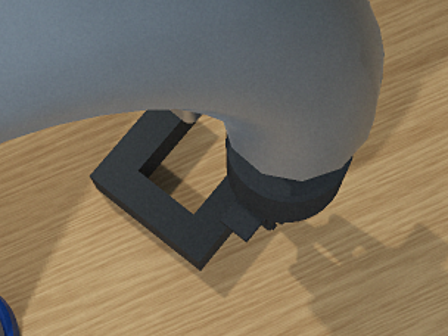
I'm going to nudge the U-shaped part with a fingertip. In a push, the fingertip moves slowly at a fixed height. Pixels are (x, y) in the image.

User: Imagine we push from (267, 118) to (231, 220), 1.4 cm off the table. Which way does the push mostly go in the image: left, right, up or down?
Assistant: down

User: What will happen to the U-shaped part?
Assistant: It slides, and turns clockwise by about 35° (seen from above).
